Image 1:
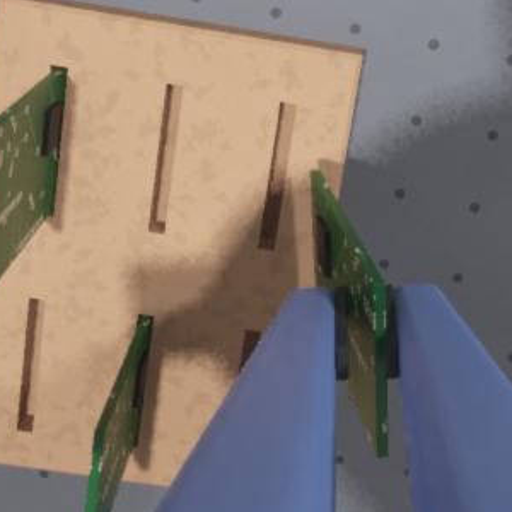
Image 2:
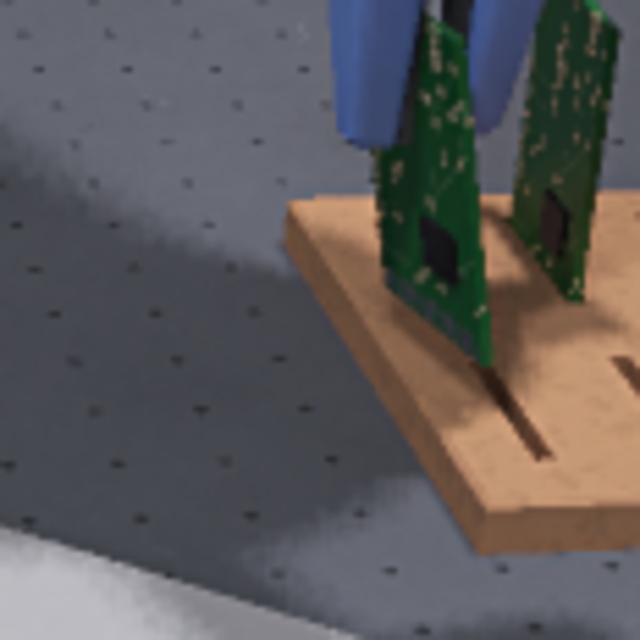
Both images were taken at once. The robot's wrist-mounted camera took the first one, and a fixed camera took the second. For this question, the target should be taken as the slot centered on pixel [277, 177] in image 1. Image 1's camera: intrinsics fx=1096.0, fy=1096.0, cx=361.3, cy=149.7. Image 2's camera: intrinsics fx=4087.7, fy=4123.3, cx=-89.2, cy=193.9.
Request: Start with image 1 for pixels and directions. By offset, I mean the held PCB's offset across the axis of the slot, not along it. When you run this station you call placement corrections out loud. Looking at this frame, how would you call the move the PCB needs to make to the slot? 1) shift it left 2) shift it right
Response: 1
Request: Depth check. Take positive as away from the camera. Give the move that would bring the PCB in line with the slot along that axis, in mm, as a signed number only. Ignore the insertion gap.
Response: -7.6
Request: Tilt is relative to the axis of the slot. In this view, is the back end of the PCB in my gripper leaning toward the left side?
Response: No
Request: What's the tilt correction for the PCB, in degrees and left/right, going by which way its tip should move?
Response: 12° right
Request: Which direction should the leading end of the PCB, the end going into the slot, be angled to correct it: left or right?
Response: right
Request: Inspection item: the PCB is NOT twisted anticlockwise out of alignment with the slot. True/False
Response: False
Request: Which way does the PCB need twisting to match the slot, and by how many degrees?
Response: Clockwise, 11°
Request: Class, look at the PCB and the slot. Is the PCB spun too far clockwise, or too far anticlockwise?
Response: anticlockwise
